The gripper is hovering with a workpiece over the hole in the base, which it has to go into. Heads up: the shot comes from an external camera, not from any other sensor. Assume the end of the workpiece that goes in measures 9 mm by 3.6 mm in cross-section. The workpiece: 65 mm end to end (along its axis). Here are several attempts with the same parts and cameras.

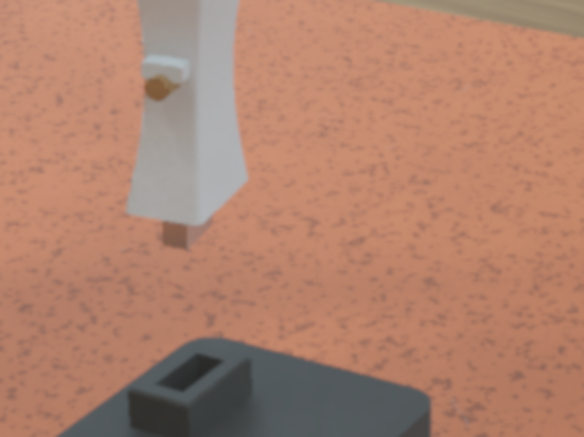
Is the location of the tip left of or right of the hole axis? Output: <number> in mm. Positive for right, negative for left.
0.7

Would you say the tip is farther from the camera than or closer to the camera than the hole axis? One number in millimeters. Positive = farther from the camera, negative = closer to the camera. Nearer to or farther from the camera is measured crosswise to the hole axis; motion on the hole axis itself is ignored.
1.9
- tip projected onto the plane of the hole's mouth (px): [194, 365]
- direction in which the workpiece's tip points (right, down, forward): [-0.09, 0.92, 0.39]

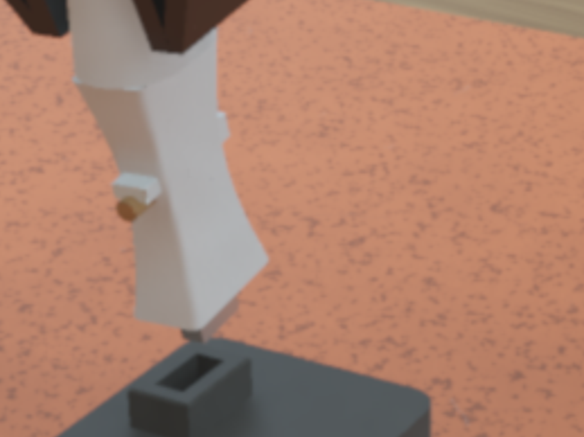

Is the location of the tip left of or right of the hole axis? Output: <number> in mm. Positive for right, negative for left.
3.3

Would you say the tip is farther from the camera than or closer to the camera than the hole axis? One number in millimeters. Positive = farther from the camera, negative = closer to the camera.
-2.6
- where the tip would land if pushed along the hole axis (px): [214, 379]
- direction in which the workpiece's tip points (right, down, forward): [0.09, 0.85, 0.53]

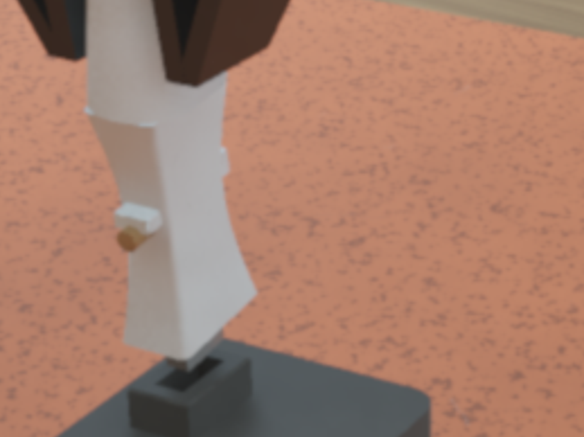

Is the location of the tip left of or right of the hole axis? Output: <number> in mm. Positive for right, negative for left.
1.0

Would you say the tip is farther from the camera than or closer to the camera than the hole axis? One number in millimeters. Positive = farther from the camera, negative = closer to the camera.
1.9
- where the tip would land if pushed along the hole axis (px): [197, 365]
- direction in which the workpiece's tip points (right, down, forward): [0.01, 0.85, 0.53]

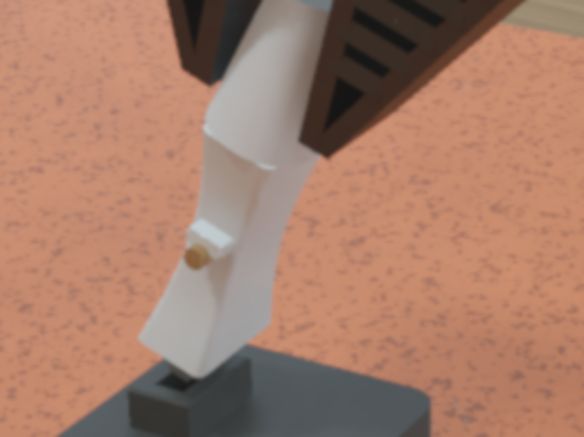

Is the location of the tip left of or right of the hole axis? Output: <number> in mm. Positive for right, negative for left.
0.8

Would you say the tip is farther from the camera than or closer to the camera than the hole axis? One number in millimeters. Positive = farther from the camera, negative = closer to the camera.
1.1
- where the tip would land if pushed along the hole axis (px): [195, 368]
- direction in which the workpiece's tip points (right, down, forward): [-0.35, 0.77, 0.53]

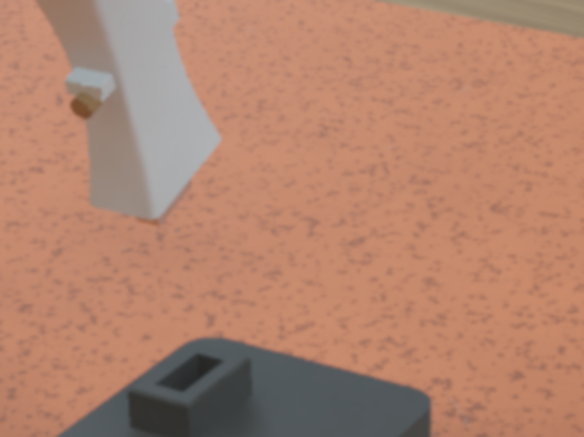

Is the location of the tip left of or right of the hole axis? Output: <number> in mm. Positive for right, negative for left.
-2.0

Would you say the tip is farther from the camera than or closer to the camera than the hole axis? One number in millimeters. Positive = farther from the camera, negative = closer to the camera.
4.7
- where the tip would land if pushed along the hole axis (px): [174, 357]
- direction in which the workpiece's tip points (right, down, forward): [0.06, 0.75, 0.66]

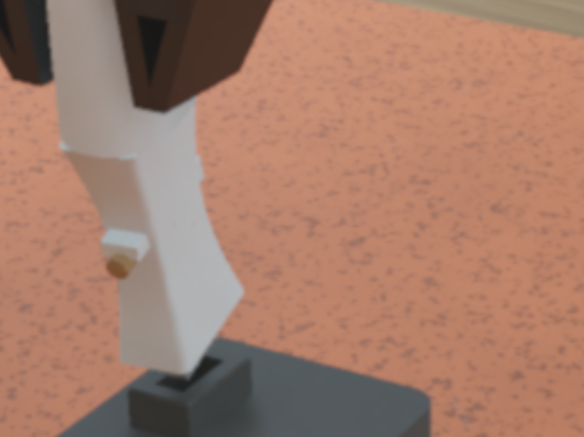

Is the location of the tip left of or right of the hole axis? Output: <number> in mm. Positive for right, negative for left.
0.2

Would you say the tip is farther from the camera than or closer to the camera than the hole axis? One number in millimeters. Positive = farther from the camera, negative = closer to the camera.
0.0
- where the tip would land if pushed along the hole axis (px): [191, 372]
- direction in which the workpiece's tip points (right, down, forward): [0.05, 0.78, 0.62]
